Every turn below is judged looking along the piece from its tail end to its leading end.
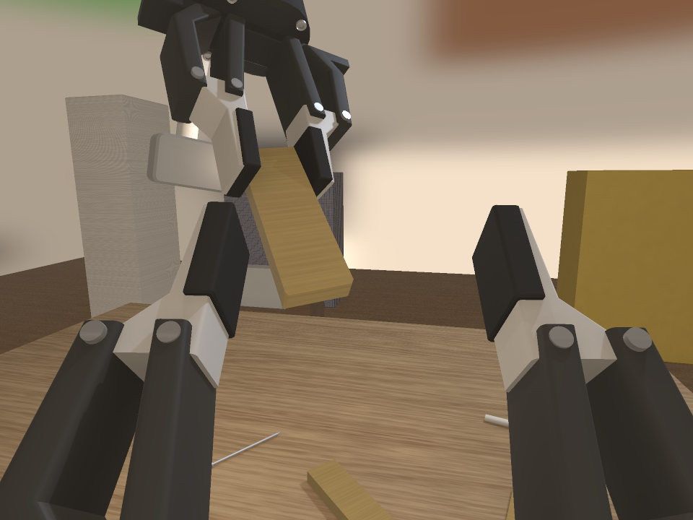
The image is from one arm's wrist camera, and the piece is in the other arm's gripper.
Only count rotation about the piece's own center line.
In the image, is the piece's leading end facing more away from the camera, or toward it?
toward

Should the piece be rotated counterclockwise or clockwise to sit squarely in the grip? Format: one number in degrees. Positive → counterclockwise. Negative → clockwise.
18
